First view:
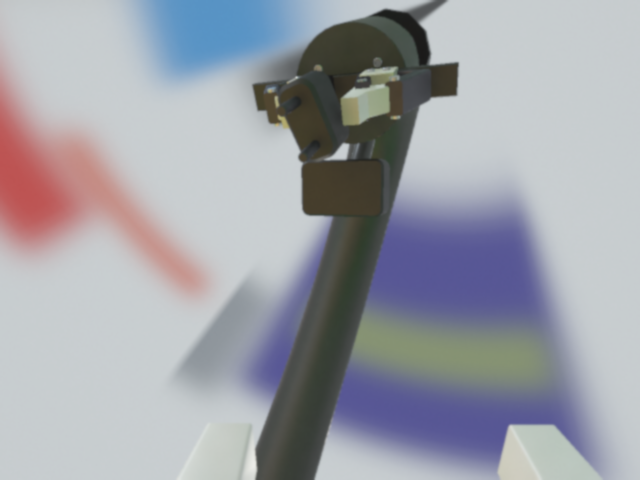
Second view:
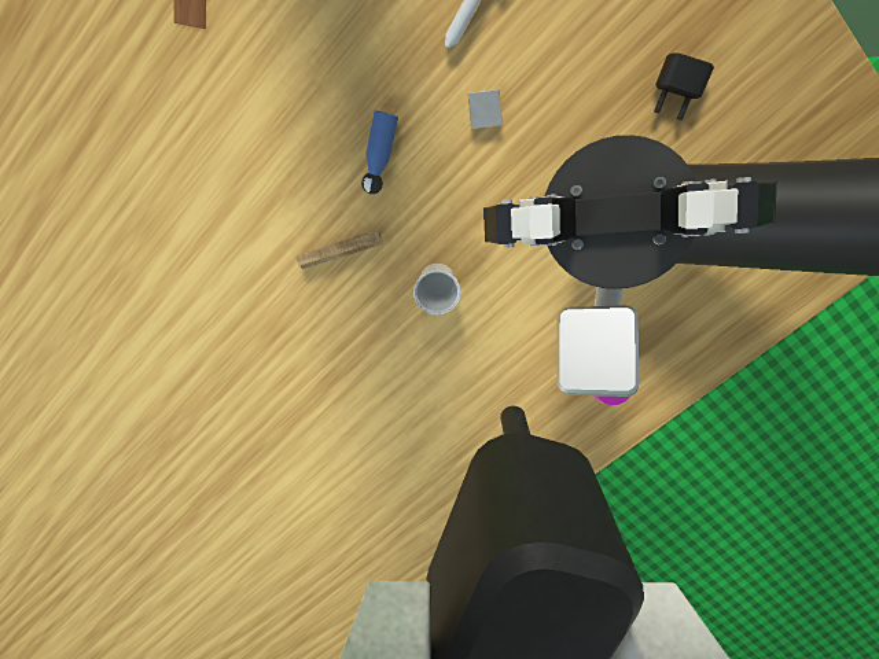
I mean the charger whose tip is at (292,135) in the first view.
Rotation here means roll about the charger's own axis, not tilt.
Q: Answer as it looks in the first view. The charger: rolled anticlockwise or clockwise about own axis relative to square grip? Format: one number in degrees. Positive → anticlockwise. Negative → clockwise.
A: 17
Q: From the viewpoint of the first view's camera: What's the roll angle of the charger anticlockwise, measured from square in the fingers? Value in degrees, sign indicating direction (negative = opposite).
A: 17
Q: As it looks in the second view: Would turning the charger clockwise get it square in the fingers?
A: no
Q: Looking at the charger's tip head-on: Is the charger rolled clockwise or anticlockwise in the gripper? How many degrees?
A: anticlockwise, 17 degrees
